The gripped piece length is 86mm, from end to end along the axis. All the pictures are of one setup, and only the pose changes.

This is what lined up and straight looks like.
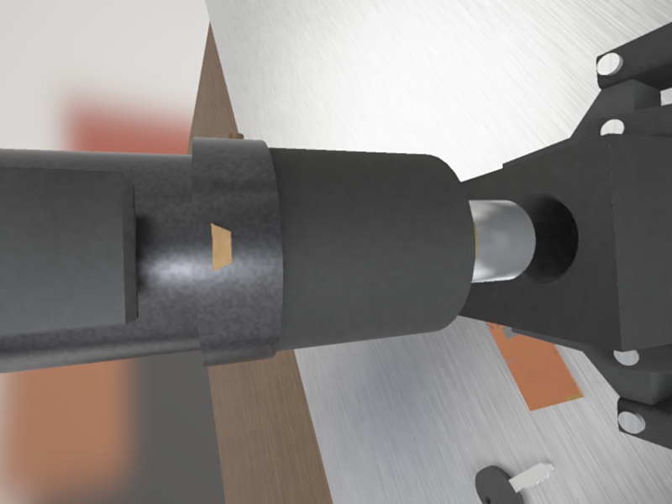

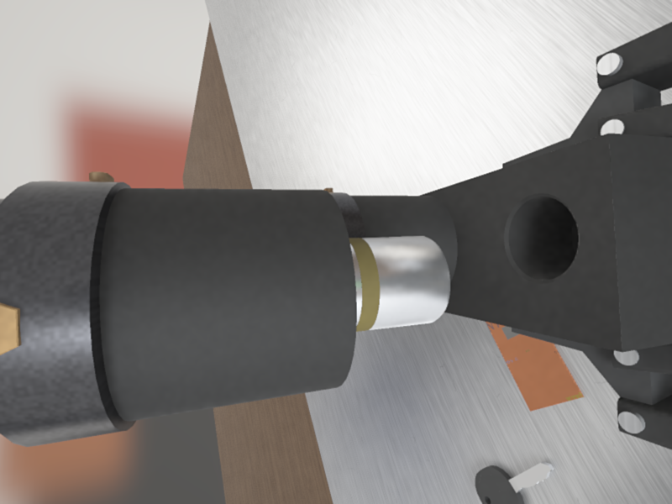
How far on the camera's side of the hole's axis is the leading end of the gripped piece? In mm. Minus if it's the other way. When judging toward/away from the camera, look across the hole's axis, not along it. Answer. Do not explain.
0.3
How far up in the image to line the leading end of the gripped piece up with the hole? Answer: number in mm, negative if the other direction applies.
7.0
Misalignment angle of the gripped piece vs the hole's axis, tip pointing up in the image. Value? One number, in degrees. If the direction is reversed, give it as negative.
0
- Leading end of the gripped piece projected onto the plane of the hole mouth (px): x=541, y=270
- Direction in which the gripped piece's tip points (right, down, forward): [0.95, -0.04, 0.30]

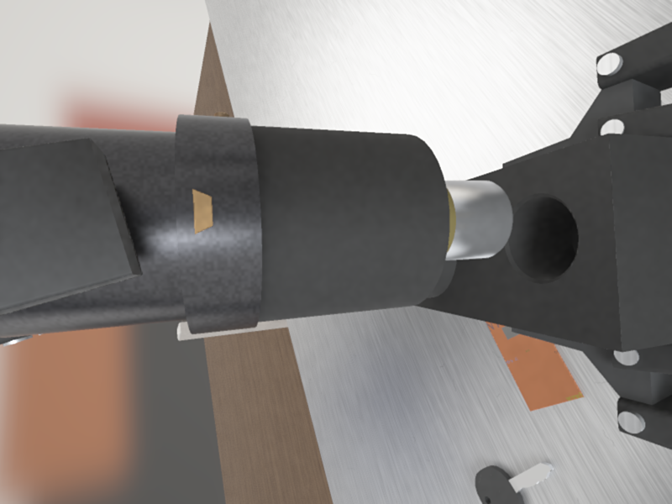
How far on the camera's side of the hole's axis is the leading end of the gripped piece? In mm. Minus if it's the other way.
-3.6
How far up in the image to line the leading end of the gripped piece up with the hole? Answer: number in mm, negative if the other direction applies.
-4.6
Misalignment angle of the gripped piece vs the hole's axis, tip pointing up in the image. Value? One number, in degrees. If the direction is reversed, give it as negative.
0
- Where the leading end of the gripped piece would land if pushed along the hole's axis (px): x=524, y=218
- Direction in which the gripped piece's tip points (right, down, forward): [0.95, -0.05, 0.30]

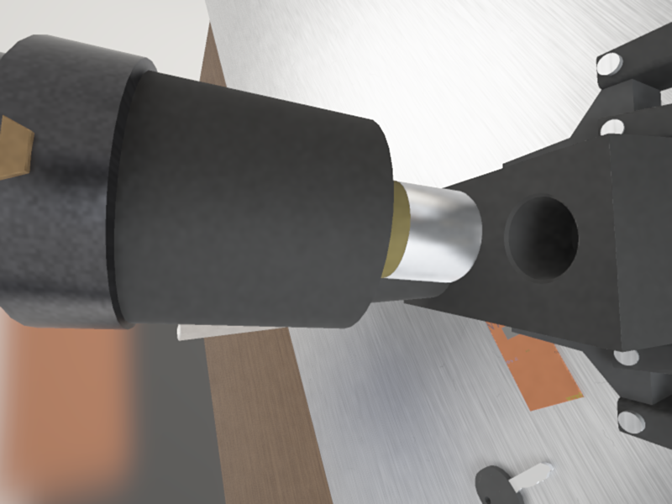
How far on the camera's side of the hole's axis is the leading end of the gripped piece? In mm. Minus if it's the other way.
5.6
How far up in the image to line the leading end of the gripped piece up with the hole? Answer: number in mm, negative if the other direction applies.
-1.0
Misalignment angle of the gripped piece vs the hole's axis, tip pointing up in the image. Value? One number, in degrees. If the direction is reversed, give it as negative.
-8
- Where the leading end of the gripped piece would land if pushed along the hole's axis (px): x=559, y=233
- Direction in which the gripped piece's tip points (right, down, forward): [0.95, 0.09, 0.31]

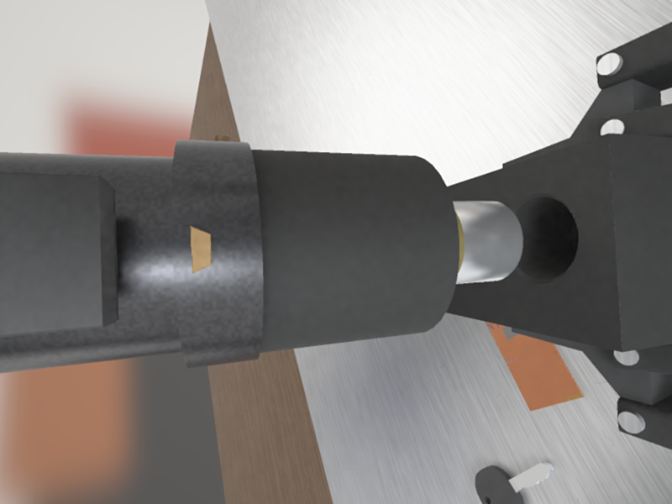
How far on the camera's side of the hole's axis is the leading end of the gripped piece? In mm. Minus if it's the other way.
-0.8
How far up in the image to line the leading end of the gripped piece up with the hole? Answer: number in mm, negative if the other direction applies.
0.1
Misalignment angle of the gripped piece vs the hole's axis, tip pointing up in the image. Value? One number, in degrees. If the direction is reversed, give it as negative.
0
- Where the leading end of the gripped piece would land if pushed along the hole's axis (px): x=534, y=239
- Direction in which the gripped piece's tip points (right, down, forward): [0.95, -0.04, 0.30]

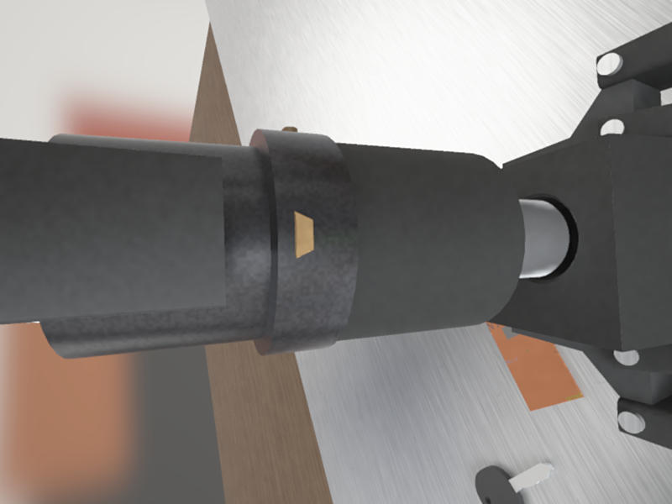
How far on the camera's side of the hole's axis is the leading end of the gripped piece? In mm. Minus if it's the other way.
-0.1
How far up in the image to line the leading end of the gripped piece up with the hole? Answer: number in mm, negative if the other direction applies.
0.0
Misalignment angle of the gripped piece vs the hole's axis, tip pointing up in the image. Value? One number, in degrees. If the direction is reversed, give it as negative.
-1
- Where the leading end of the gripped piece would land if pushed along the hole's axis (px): x=536, y=238
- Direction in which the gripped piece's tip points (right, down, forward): [0.94, -0.02, 0.33]
